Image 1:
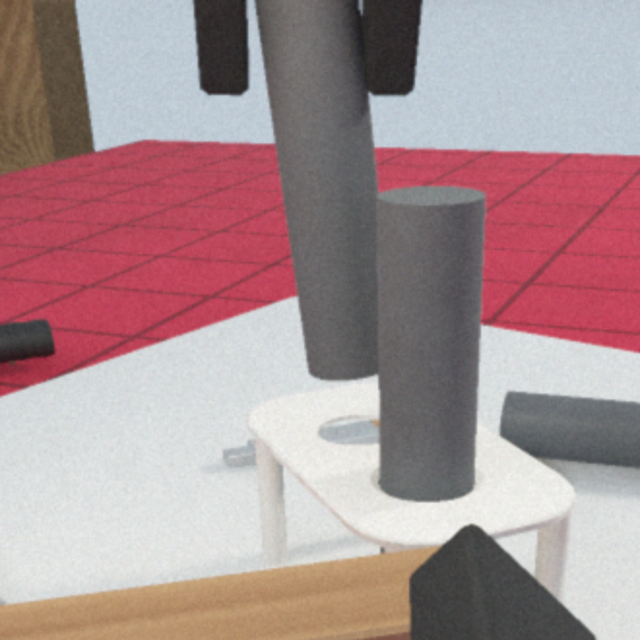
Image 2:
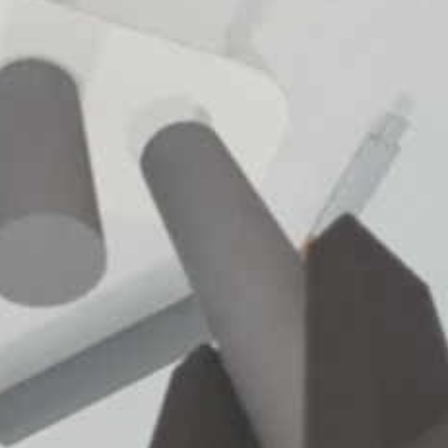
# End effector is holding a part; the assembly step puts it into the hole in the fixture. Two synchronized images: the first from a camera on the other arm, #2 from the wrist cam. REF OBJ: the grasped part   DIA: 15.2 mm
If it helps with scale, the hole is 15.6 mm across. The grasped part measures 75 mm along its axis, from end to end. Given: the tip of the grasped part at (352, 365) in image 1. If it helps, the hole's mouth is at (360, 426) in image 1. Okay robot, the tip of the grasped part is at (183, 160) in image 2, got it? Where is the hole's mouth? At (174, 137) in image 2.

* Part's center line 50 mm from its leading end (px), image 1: (312, 41)
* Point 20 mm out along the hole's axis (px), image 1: (358, 315)
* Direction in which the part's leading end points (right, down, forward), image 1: [0.12, 0.86, 0.49]
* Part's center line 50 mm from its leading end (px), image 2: (290, 353)
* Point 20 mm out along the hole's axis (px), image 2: (196, 198)
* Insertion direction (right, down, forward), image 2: [-0.29, -0.61, 0.74]
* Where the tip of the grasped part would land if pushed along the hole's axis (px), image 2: (171, 127)
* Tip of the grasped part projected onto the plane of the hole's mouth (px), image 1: (353, 430)
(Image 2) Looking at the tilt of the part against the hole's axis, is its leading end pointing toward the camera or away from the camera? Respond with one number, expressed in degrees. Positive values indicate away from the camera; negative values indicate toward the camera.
3
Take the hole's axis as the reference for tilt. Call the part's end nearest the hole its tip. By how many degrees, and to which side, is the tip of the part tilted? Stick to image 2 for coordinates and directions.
5° to the left
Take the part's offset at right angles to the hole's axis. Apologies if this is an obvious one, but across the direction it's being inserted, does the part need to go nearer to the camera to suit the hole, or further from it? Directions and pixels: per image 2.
further
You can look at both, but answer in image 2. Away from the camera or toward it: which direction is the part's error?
Toward the camera.
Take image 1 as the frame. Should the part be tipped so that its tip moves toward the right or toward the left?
Its tip should move toward the left.
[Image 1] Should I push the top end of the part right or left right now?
Right
